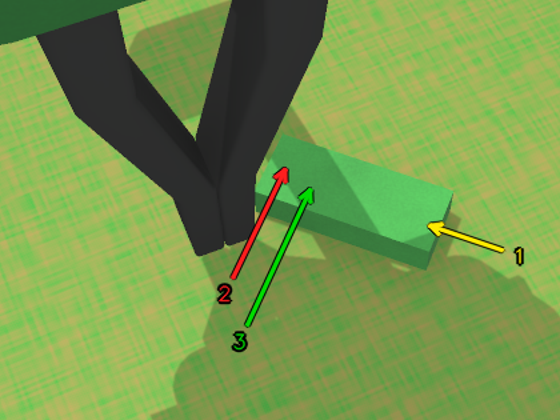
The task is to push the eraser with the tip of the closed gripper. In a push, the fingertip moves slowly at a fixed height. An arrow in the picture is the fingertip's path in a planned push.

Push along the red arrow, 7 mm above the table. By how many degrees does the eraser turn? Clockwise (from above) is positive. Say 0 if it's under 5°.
36
